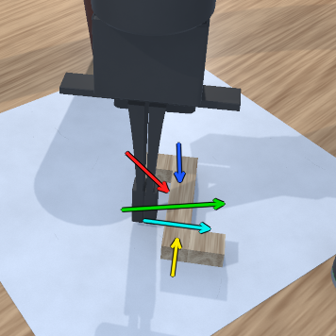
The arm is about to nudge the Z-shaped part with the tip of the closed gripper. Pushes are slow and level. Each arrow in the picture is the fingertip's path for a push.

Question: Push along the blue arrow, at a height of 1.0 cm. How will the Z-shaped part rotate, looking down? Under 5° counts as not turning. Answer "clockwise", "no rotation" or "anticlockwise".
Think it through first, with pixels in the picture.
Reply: The push goes from (178, 144) to (179, 180).
In the picture, it goes mostly down.
The center of mass is at (180, 204).
The push's line passes through the center of mass.
Pushing down, through the center of mass, slides it with almost no turn.
Answer: no rotation
